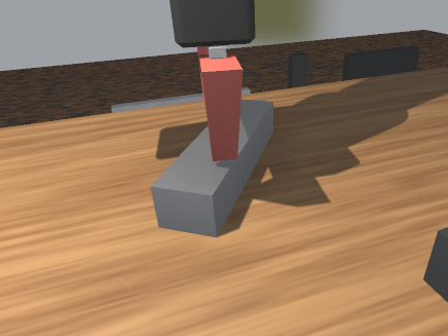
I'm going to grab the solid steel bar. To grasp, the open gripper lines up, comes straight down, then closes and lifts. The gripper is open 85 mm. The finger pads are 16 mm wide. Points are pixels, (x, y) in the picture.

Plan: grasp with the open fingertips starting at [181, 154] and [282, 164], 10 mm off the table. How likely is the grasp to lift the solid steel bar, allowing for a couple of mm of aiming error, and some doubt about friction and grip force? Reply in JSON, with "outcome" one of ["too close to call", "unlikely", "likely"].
{"outcome": "too close to call"}
